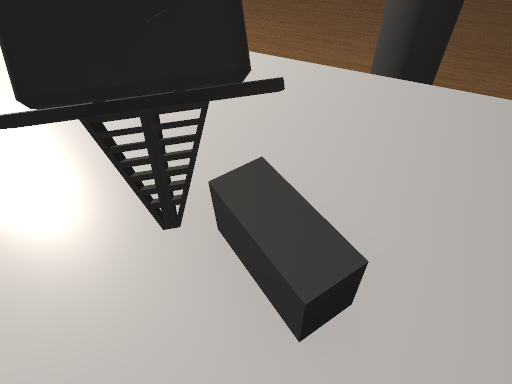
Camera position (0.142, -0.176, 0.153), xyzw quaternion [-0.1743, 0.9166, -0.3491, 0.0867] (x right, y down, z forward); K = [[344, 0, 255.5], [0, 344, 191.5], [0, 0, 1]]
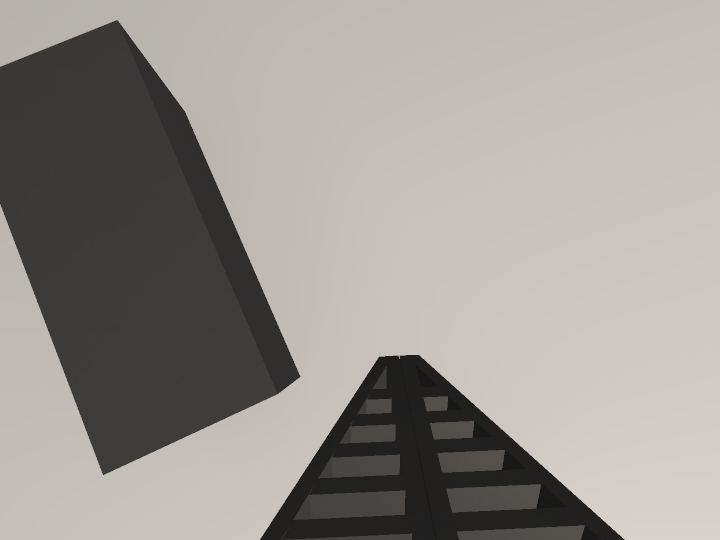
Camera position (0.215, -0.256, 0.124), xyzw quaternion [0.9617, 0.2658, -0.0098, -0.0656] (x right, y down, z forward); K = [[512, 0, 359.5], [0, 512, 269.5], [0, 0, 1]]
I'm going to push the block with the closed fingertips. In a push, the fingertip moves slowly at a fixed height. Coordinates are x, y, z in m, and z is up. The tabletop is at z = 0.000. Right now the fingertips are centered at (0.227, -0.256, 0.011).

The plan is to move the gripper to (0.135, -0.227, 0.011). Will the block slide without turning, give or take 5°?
No

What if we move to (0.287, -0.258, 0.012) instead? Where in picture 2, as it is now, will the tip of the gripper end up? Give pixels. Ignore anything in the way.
(643, 525)

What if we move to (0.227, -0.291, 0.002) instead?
(318, 500)
